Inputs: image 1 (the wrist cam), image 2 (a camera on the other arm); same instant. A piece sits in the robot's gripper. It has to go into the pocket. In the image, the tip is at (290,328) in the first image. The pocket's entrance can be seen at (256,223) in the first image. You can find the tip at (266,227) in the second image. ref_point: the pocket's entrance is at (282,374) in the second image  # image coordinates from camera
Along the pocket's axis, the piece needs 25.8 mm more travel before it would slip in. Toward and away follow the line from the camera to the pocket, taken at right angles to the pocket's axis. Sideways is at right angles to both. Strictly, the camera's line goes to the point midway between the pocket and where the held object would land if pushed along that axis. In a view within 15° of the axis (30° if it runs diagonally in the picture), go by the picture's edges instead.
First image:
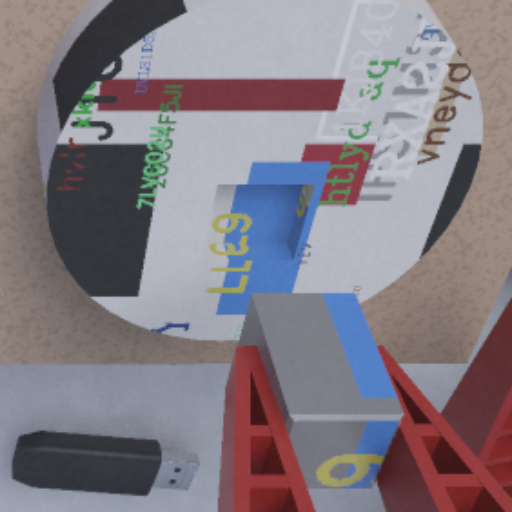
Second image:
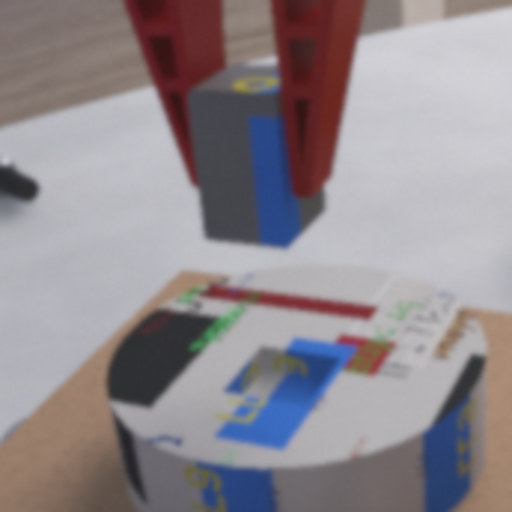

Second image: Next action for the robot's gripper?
Shift the piece 1.4 mm toward the camera. Then guide it straight in.
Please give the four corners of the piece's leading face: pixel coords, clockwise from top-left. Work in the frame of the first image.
(254,293), (348,293), (325,361), (236,361)
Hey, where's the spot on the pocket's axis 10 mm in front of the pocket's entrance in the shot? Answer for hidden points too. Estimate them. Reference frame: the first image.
(270,264)
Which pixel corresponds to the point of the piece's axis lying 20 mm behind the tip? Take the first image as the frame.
(325,432)
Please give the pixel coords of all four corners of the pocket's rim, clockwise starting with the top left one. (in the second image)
(261,345), (341,358), (306,406), (222,392)
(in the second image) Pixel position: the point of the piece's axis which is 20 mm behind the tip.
(254,103)
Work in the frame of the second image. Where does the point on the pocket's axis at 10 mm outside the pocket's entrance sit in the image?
(276,321)
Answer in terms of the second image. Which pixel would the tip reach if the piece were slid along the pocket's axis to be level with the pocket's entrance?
(281,370)
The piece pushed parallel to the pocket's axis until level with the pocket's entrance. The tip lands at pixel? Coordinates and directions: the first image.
(253,217)
